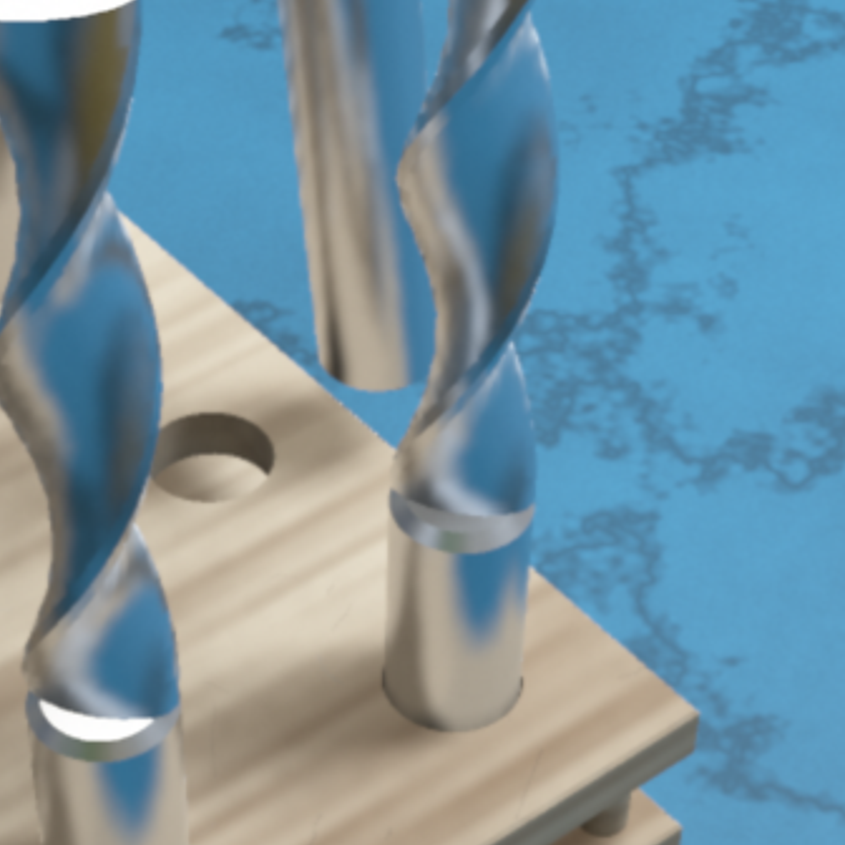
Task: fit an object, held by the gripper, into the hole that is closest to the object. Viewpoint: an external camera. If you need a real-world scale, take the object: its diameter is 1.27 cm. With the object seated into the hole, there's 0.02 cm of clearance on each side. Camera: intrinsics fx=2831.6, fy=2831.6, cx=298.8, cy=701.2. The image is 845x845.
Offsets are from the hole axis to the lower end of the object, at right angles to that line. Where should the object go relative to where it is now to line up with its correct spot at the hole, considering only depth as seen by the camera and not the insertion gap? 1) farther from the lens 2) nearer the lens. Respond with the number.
2

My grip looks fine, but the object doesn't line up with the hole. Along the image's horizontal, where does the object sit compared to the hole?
To the right of it.

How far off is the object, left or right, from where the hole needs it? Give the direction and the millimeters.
17.3 mm right

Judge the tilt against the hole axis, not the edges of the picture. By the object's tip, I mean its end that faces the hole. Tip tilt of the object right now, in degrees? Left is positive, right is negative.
-5°

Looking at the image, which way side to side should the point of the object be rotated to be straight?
Left
